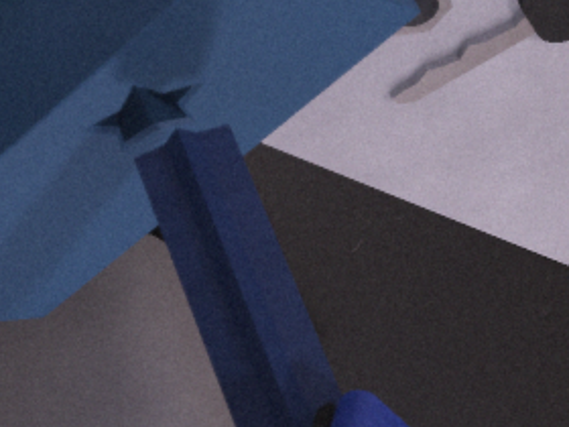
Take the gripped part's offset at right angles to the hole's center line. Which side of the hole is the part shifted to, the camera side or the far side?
The camera side, 5.0 mm.
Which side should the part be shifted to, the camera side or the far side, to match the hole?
The far side, 5.0 mm.
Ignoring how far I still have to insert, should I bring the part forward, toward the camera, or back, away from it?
I should bring it back.
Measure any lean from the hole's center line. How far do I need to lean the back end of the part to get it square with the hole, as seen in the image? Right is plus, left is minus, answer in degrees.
3°
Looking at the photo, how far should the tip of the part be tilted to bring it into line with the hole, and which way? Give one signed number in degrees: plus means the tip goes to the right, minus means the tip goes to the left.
-3°
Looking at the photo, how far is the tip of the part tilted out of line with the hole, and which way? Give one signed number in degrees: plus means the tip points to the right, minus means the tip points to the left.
3°
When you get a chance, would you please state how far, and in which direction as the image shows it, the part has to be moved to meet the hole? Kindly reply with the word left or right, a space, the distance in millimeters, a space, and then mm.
left 2.6 mm
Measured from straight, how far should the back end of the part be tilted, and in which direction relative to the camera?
2°, toward the camera
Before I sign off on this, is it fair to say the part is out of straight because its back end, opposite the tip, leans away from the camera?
Yes
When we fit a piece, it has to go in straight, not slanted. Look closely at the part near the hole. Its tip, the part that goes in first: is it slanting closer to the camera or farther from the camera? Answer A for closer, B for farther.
A
